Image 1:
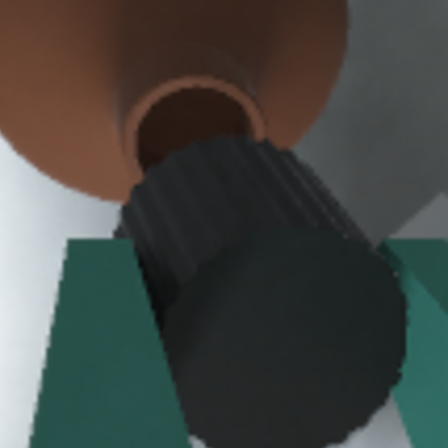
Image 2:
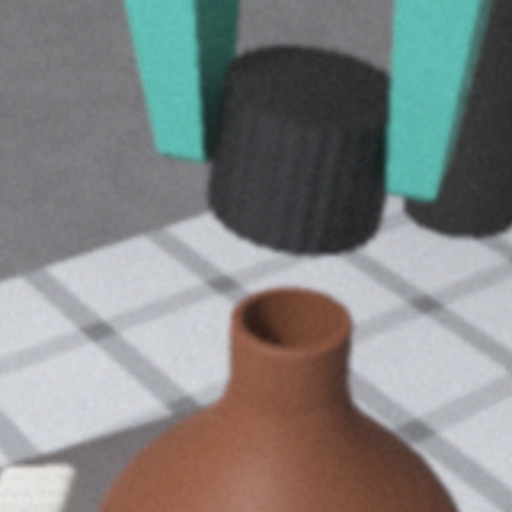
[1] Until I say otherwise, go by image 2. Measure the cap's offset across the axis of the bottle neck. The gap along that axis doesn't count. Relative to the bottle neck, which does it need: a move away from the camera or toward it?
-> away

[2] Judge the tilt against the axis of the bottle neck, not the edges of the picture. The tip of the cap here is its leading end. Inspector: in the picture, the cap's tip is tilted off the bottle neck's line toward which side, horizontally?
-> Left

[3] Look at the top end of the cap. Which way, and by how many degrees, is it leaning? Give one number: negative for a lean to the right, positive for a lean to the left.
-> -7°

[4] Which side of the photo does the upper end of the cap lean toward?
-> The right.
